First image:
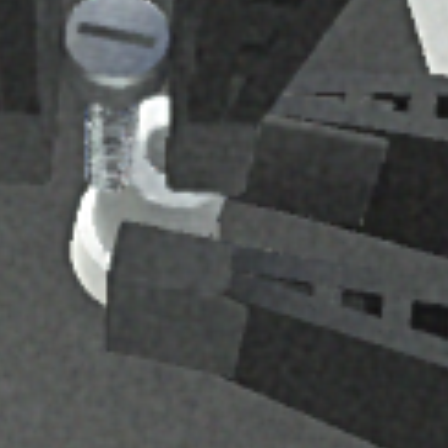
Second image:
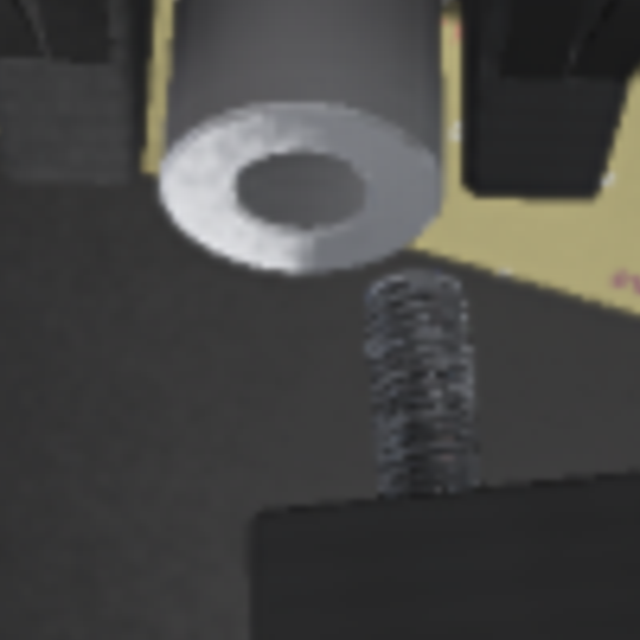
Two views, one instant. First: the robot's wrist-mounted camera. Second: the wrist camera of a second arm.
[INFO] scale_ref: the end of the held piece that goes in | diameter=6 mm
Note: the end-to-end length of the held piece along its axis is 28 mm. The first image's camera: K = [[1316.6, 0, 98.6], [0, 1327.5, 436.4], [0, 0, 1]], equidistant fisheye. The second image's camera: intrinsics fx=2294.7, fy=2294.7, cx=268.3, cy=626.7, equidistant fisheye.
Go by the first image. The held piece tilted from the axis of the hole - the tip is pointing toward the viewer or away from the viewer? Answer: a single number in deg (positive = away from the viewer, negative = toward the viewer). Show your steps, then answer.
Tip at (109, 171)
20 mm back along its center line: (114, 78)
If it were straight, that would be at (137, 70)
The difference has a component of 13.2 px toward the viewer
At about 7.57 px/mm, that's 13.2 / 7.57 = 1.7 mm
Its back end leans asin(1.7 / 20) = 5° that way, so its tip points away from the viewer
=> 5

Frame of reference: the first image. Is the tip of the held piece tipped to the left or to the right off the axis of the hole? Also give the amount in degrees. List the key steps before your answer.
Tip at (109, 171)
20 mm back along its center line: (114, 78)
If it were straight, that would be at (137, 70)
The difference has a component of 19.2 px to the left
At about 9.6 px/mm, that's 19.2 / 9.6 = 2.0 mm
Its back end leans asin(2.0 / 20) = 6° that way, so its tip points to the right
=> Right, 6 deg

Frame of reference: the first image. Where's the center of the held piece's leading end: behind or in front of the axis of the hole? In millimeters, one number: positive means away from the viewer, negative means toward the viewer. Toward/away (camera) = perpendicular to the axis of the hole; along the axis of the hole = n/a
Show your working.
The first image: tip at (109, 171), hole at (175, 149)
The second image: tip at (414, 292), hole at (301, 195)
Let g be the gap along the axis, d the offset away from the first image's camera, and s the offset to the right in the first image
s ≈ -6.7 mm
In the first image it looks -5.1 mm out along the axis: 0.58 g + 0.82 d + 0.03 s = -5.1
In the second image it looks 5.4 mm out along the axis: 0.81 g - 0.02 d - 0.59 s = 5.4
Solving: g = 1.6 mm, d = -7.1 mm
=> -7.1
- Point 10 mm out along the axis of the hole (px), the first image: (191, 101)
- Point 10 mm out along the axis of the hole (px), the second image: (296, 346)
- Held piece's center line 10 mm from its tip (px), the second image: (427, 450)
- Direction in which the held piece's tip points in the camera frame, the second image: [-0.04, -0.94, 0.33]
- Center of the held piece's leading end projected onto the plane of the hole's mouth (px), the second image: (414, 271)
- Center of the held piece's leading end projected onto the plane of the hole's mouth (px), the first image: (107, 178)
